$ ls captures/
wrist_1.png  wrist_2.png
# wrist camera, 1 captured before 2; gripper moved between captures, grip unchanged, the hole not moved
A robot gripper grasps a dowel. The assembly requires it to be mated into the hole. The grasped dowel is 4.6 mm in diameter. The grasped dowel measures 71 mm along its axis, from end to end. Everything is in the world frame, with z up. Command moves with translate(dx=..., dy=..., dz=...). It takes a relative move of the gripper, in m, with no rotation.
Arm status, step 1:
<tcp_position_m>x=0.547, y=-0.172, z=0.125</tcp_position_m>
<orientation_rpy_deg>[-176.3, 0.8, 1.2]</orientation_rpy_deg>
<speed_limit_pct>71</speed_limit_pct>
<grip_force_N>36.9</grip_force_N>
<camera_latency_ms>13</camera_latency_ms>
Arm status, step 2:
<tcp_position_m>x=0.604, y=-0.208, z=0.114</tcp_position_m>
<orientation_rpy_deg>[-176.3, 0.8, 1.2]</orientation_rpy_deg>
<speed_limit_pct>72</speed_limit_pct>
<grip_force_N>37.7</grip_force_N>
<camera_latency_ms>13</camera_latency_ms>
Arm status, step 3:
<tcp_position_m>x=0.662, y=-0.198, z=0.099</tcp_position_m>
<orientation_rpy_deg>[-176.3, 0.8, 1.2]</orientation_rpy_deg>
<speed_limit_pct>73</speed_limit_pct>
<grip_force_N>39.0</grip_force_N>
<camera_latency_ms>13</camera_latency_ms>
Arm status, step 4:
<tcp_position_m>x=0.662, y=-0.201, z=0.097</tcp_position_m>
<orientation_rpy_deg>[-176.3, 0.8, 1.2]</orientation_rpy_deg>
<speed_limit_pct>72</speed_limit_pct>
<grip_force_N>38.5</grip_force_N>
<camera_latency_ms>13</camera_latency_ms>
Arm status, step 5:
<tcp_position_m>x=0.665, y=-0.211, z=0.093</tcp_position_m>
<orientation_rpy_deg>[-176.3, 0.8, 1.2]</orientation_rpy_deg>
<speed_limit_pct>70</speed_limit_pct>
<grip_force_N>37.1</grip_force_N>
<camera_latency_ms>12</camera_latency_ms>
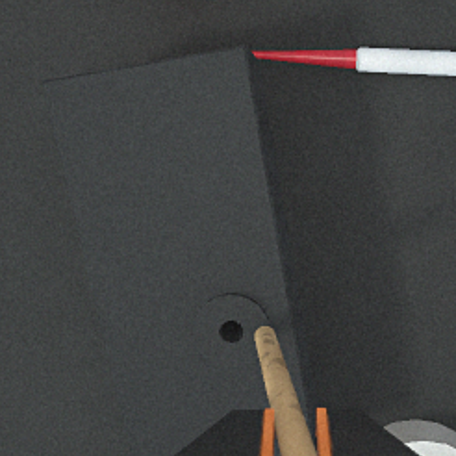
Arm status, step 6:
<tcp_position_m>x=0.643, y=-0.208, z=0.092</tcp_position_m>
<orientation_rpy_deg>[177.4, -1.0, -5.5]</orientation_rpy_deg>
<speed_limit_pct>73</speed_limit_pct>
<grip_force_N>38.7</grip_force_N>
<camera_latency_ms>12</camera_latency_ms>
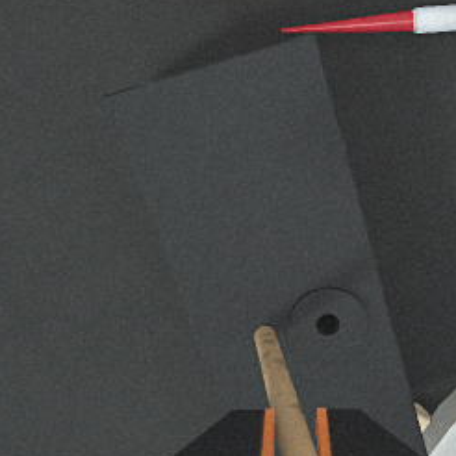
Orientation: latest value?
[177.4, -1.0, -5.5]

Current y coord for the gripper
-0.208 m

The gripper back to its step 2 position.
translate(dx=-0.039, dy=0.000, dz=0.022)
